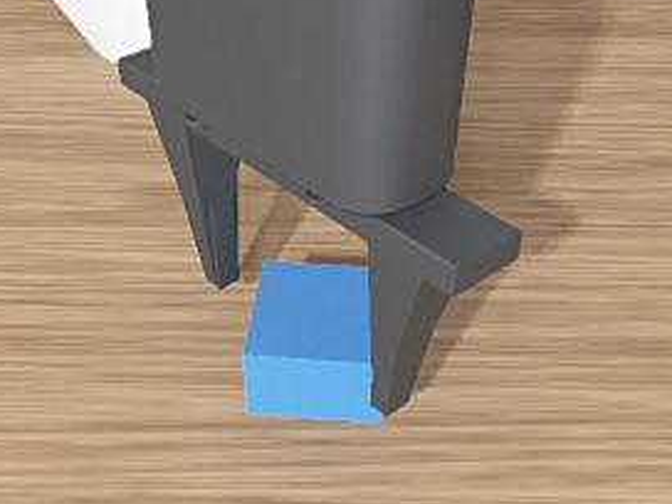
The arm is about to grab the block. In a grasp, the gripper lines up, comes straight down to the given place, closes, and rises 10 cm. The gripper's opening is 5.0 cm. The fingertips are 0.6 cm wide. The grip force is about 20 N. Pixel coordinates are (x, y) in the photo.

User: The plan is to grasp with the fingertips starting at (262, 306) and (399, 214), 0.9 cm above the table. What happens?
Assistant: A finger hits the block on the way in.
